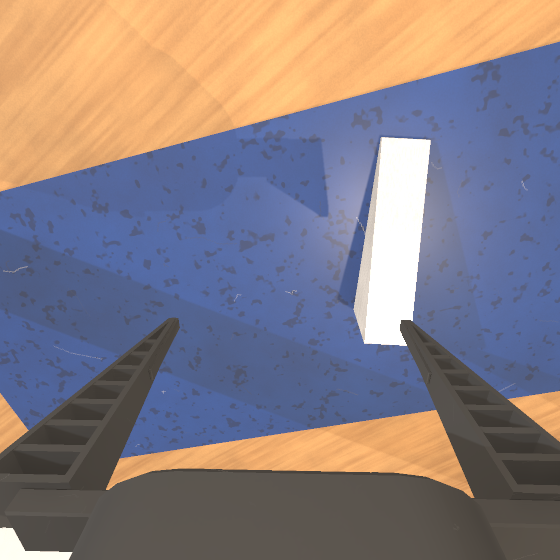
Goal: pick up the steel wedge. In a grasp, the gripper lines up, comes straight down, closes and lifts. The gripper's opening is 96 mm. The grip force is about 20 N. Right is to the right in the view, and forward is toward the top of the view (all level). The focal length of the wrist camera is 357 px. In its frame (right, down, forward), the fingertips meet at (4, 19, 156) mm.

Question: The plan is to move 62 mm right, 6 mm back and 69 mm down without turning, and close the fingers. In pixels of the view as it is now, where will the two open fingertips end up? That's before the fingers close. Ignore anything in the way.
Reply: (311, 271) and (469, 272)

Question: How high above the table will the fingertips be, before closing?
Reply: 20 mm

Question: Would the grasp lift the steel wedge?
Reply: Yes
